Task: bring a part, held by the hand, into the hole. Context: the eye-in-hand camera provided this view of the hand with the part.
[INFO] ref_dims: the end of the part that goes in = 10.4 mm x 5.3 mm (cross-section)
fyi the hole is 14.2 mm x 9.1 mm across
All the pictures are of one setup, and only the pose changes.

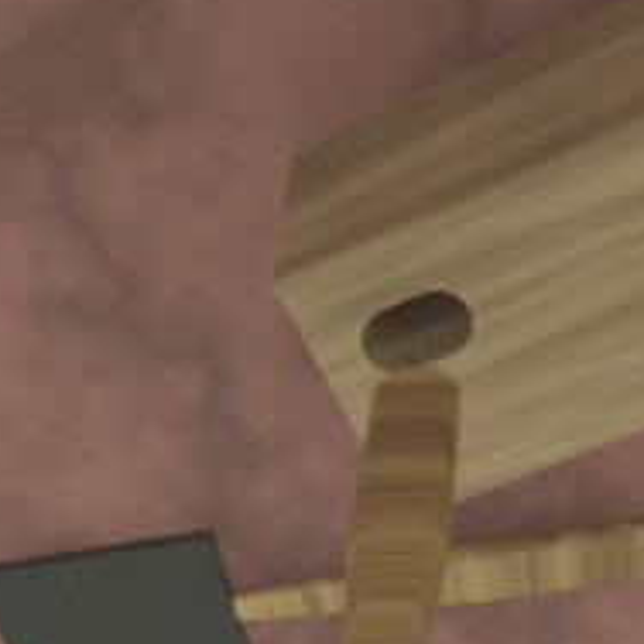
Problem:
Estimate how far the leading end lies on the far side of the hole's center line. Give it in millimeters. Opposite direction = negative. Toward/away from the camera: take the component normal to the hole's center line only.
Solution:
-0.2

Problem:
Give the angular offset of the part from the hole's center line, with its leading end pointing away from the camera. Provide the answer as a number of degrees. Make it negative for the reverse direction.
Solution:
+4.1

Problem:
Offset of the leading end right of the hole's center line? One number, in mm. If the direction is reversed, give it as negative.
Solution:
+0.4
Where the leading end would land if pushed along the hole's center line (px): (420, 331)
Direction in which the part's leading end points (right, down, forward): [0.08, -0.63, 0.77]

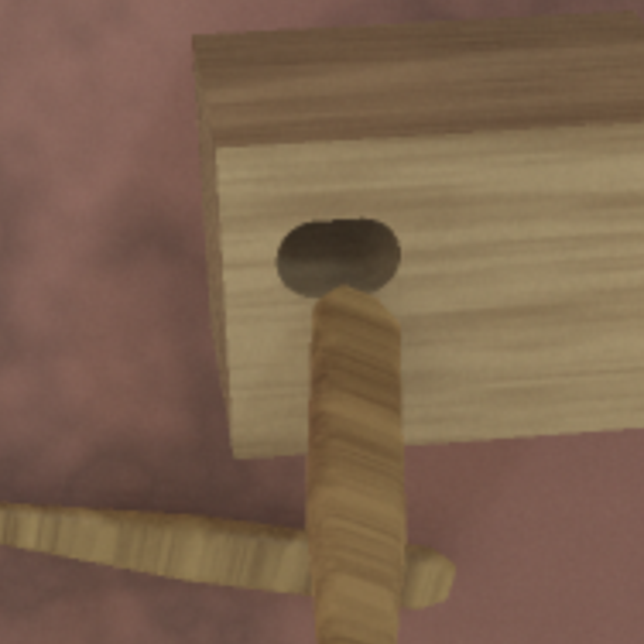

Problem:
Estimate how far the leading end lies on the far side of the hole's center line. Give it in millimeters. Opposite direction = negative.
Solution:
+5.6

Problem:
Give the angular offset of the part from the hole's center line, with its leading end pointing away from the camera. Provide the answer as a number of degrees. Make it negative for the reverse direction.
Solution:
-3.8

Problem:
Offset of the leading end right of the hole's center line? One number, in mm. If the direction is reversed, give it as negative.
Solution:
+0.4
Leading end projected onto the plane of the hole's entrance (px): (355, 301)
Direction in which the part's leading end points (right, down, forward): [0.00, -0.73, 0.68]

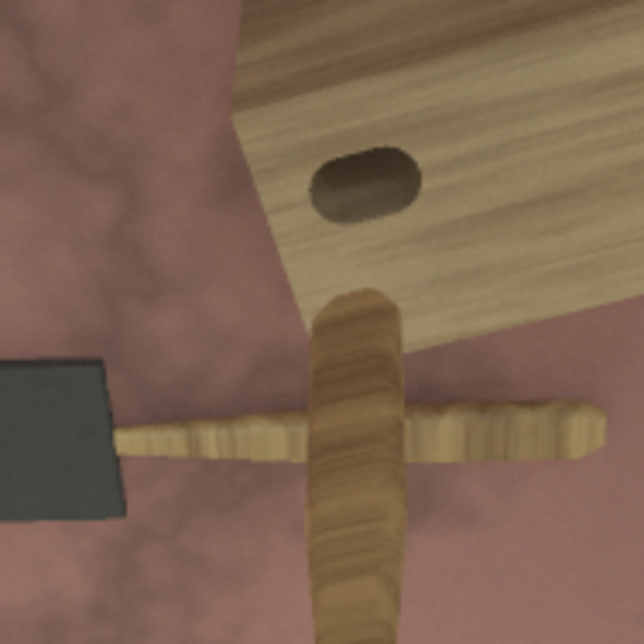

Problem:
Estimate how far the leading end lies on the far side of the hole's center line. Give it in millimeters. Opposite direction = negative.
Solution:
+0.3

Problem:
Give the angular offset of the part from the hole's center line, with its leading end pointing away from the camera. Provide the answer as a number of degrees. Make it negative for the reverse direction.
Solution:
-0.2

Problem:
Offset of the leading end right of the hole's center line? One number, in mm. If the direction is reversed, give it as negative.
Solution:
-1.1
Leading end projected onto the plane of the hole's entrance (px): (356, 188)
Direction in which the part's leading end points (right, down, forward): [0.00, -0.73, 0.68]

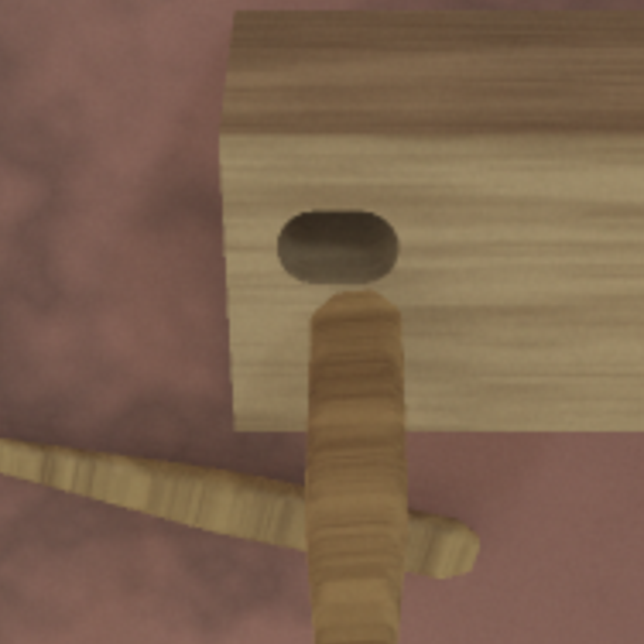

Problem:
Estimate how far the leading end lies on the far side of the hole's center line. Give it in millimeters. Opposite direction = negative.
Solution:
+3.4

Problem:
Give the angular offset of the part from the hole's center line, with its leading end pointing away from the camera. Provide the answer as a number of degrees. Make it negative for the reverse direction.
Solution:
-3.1

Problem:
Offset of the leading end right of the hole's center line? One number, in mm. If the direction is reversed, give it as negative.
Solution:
+2.1
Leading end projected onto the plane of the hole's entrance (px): (356, 275)
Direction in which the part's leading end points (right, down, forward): [0.00, -0.73, 0.68]

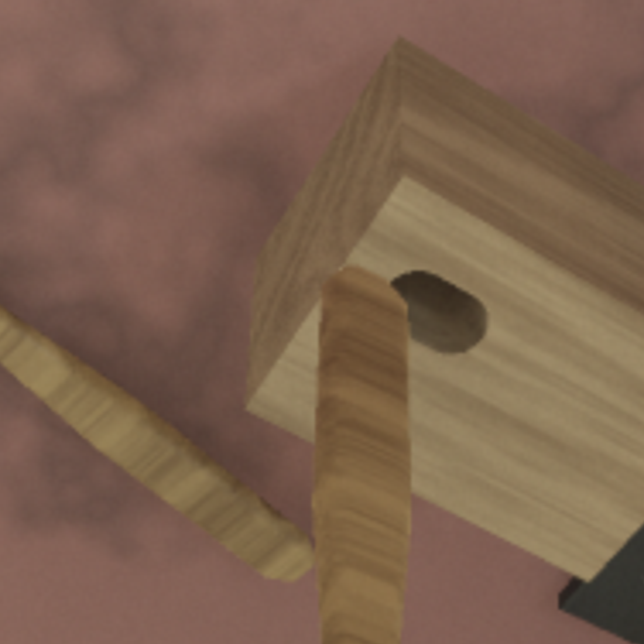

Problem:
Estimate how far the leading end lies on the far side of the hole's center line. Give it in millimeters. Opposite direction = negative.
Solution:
-12.7

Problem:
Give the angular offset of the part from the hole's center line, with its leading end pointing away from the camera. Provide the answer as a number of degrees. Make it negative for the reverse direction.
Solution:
-2.2

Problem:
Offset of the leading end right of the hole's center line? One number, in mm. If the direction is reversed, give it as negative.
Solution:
-8.1
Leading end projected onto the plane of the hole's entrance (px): (364, 222)
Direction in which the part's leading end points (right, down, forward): [0.01, -0.76, 0.65]

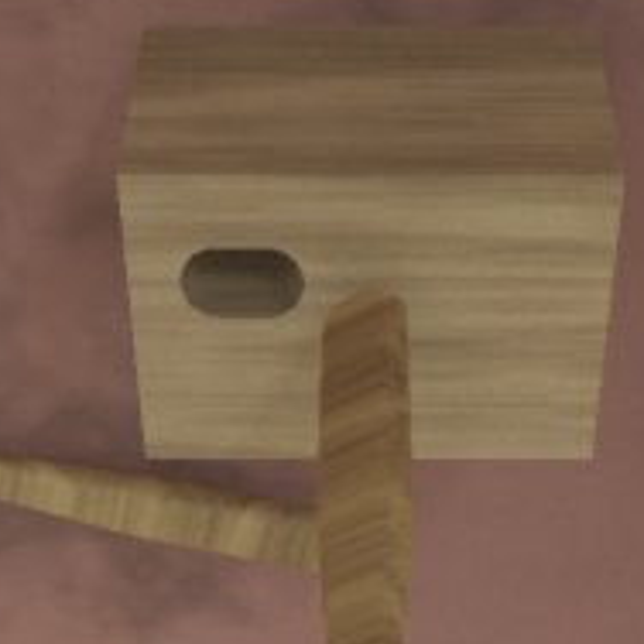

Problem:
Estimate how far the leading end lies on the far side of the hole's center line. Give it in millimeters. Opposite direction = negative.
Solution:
+0.9

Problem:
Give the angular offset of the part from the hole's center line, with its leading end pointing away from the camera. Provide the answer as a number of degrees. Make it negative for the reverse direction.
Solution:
0.0

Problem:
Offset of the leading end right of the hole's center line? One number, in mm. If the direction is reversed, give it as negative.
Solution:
+13.9
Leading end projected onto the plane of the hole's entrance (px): (363, 295)
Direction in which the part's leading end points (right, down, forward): [0.00, -0.73, 0.68]

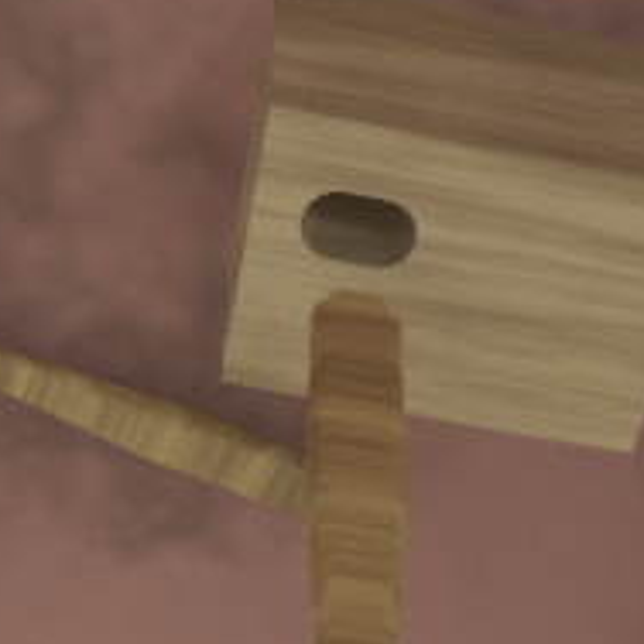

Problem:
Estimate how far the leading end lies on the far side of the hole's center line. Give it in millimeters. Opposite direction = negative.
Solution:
0.0

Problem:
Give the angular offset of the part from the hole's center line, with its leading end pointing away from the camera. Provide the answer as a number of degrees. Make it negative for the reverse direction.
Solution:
-0.2

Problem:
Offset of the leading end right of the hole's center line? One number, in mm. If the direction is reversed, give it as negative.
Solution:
-0.3
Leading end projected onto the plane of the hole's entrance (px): (356, 230)
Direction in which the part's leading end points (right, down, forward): [0.00, -0.73, 0.68]
